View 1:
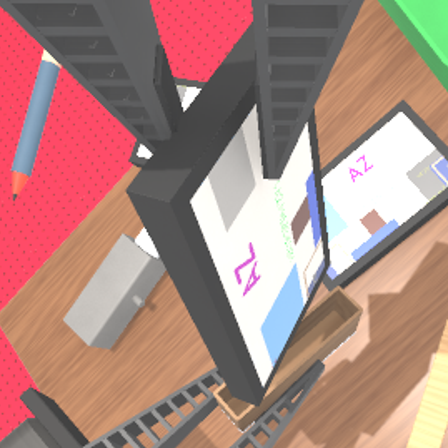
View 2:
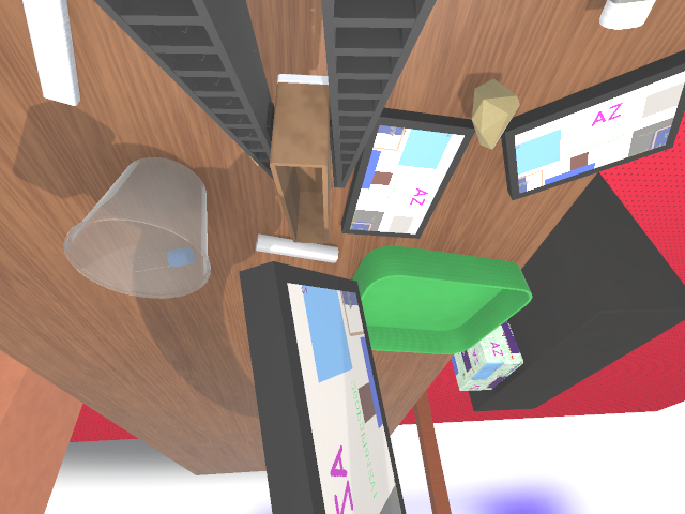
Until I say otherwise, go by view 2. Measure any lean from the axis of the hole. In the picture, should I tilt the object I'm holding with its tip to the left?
No

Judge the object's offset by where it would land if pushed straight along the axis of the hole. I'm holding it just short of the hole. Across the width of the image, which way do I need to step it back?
To the left.

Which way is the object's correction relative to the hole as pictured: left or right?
Left
